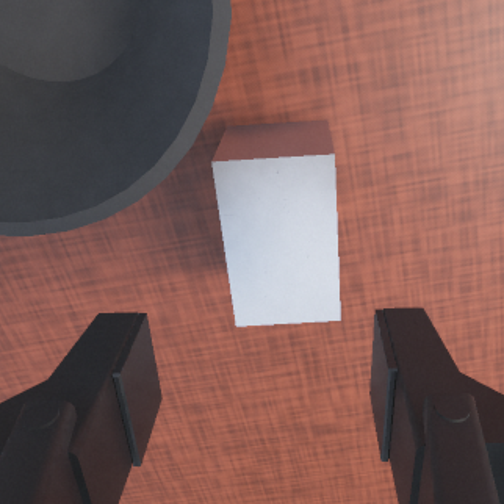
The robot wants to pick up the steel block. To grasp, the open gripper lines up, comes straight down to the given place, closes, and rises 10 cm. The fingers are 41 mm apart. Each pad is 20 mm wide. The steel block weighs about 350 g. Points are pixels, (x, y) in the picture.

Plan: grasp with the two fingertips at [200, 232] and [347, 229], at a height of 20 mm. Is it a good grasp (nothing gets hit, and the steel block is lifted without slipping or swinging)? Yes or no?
Yes
